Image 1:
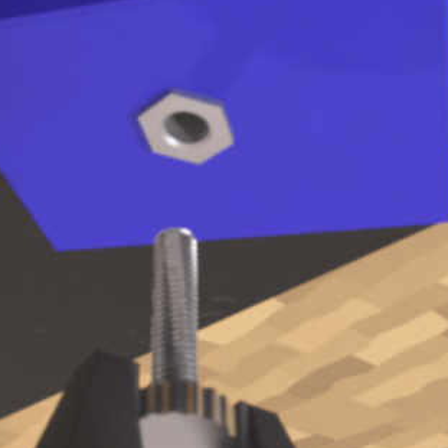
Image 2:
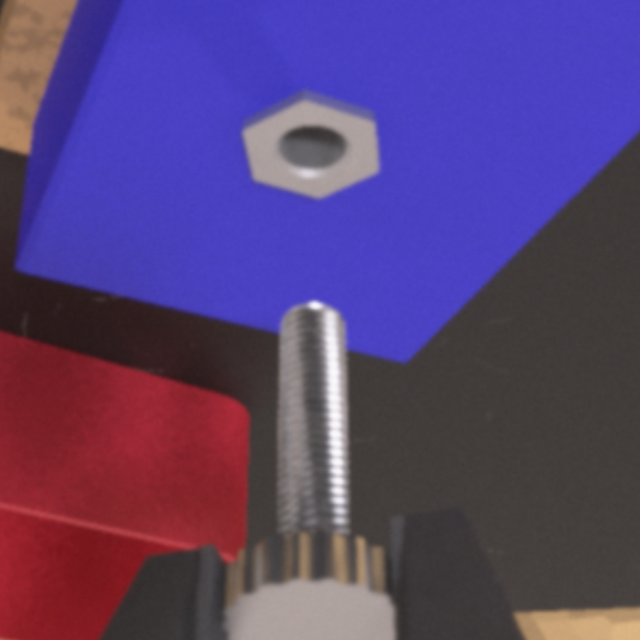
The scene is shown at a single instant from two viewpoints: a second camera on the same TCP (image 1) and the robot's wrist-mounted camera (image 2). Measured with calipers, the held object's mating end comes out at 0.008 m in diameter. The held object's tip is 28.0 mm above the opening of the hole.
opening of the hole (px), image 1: (185, 130)
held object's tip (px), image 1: (175, 241)
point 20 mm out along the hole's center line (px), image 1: (172, 209)
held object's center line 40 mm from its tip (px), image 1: (174, 432)
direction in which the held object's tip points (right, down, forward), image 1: [0.00, -0.83, 0.56]
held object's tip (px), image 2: (312, 322)
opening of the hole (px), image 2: (312, 151)
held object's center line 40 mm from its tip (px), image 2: (313, 608)
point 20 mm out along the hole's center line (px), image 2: (311, 277)
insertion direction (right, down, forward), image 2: [0.00, -0.91, 0.41]
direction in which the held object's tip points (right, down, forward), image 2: [0.00, -0.83, 0.56]
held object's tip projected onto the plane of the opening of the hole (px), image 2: (313, 142)
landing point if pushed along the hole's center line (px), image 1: (193, 127)

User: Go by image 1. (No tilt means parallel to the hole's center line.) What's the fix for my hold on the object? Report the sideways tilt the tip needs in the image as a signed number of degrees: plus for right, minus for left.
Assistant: 6.9°

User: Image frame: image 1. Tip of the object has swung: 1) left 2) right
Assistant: 1

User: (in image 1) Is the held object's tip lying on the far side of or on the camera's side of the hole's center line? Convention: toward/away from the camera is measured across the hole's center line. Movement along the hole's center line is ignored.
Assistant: camera's side

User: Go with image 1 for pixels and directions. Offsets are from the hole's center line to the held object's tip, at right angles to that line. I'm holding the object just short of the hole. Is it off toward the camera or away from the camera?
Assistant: It's off toward the camera.

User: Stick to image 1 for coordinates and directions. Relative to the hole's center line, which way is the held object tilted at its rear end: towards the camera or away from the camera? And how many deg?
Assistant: towards, 6.8°

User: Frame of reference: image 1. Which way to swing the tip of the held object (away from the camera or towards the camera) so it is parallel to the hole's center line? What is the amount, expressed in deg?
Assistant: towards, 6.8°

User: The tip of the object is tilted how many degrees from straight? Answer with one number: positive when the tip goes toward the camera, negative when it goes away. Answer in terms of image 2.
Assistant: -9.7°

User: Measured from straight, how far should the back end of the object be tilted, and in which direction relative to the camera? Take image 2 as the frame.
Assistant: 9.7°, away from the camera
